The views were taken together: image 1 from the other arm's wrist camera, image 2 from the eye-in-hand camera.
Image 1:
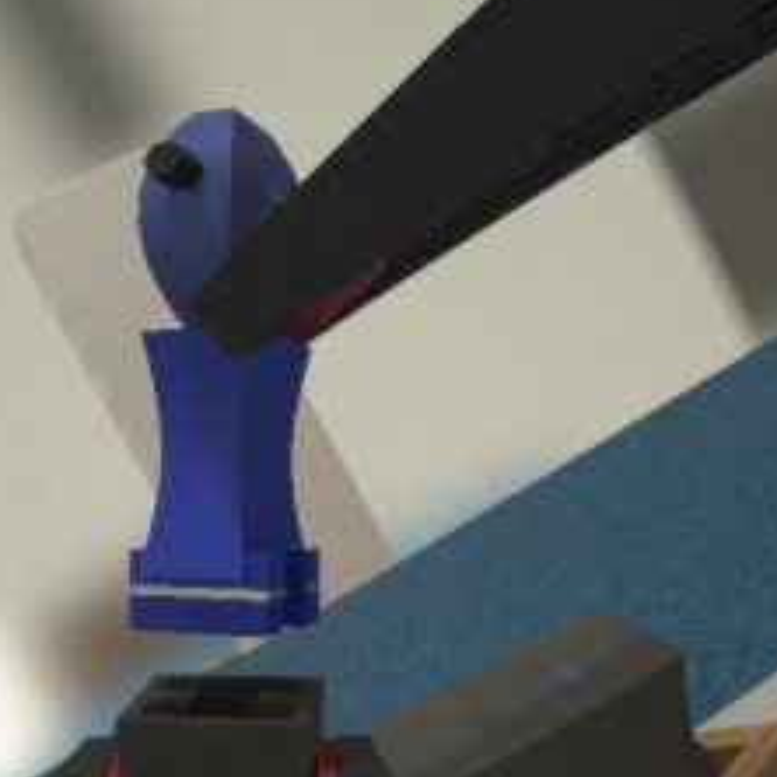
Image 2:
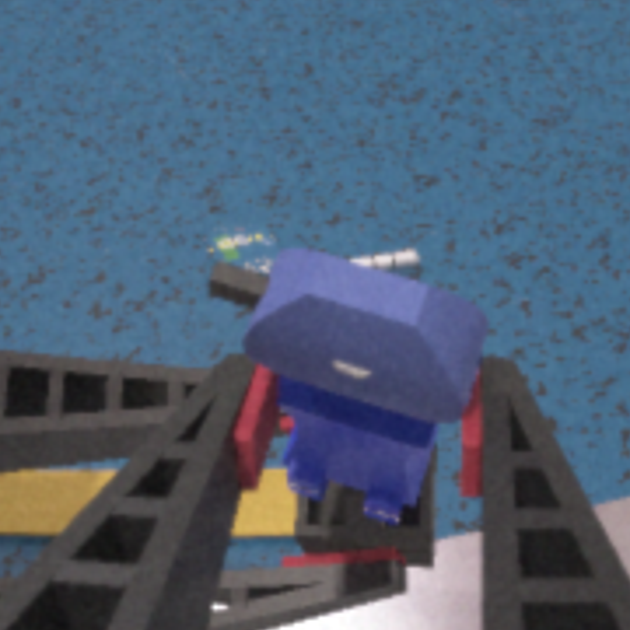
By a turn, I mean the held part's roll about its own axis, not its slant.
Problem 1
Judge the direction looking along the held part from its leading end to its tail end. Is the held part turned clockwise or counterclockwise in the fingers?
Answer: Counterclockwise
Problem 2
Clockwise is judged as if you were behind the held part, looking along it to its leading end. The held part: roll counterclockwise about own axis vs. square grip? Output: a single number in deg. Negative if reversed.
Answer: -15.3
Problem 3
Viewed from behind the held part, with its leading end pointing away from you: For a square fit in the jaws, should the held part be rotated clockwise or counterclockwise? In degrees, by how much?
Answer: Counterclockwise, 15.3°
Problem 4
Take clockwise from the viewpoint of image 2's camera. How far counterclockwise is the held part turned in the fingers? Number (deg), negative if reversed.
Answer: -15.3
